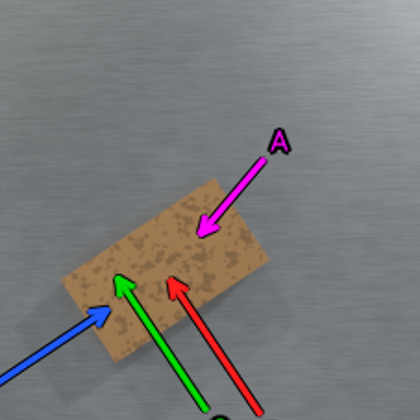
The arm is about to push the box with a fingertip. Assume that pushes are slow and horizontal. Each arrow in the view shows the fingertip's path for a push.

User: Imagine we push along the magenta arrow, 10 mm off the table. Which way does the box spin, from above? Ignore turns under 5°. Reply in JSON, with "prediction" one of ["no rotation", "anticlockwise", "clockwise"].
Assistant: {"prediction": "no rotation"}
